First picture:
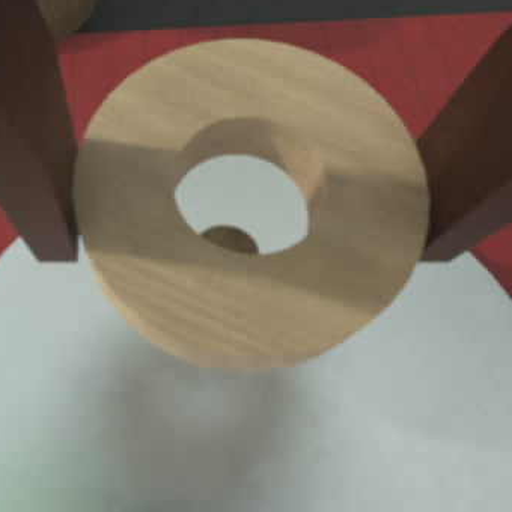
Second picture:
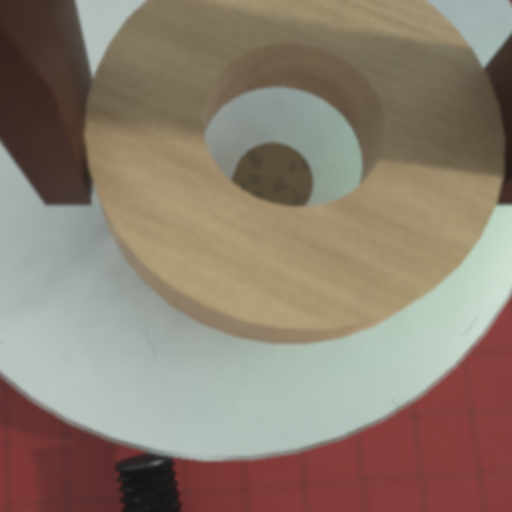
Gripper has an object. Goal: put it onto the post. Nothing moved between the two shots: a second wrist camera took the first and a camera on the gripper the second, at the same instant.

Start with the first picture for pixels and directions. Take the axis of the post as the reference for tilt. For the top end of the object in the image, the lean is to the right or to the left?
right
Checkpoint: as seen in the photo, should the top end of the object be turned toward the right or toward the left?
left
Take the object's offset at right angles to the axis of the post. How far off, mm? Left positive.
-0.9 mm
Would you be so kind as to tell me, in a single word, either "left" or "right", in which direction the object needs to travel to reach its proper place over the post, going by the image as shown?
left
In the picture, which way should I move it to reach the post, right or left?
left
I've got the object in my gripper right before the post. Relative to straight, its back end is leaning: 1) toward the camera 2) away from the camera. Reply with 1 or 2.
1
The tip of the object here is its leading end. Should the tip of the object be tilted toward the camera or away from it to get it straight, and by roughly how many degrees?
Toward the camera, 9°
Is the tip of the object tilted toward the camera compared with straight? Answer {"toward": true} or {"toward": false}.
{"toward": false}
